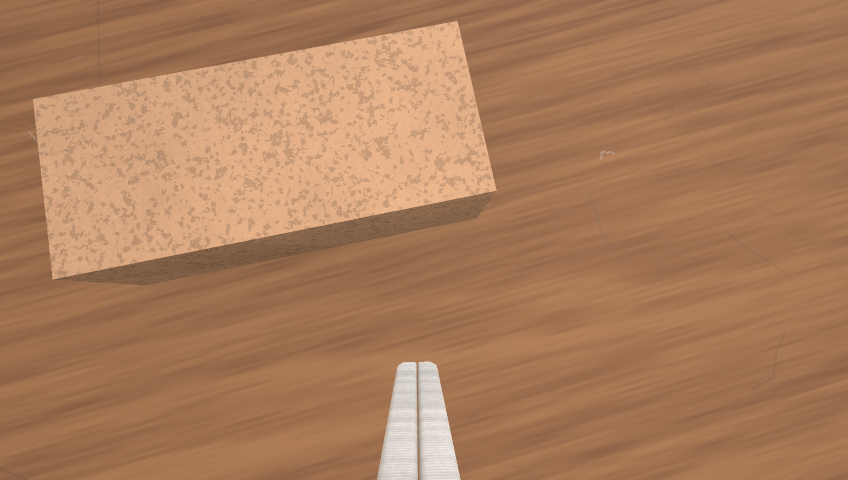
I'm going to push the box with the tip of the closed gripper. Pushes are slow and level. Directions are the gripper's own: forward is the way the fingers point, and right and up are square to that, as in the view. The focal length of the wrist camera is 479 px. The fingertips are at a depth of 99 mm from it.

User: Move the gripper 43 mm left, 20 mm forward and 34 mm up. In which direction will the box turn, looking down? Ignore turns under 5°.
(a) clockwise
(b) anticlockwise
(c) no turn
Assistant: a
